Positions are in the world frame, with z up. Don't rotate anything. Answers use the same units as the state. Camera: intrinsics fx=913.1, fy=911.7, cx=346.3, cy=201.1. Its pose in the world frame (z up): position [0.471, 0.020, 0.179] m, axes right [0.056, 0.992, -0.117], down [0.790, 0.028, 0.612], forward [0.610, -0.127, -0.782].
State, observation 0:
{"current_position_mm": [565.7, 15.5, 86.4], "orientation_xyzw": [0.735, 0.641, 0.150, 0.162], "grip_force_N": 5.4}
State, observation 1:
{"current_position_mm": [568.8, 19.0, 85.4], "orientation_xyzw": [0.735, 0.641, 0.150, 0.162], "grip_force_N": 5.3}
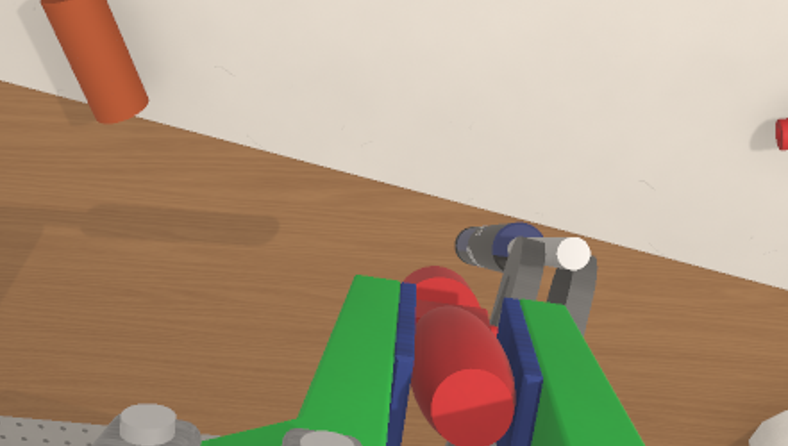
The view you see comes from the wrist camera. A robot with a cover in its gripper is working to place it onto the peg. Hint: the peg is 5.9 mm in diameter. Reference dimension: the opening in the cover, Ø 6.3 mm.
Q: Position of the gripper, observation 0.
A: [565.7, 15.5, 86.4]
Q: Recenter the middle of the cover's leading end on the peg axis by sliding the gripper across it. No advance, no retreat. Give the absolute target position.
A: [562.9, 43.3, 77.3]
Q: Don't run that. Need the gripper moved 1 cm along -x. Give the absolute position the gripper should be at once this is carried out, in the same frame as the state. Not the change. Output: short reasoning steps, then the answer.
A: Now at [568.8, 19.0, 85.4]
Move by [-10.0, 0.0, 0.0]
x: 568.8 - 10.0 = 558.8
y: 19.0 + 0.0 = 19.0
z: 85.4 + 0.0 = 85.4
=> [558.8, 19.0, 85.4]
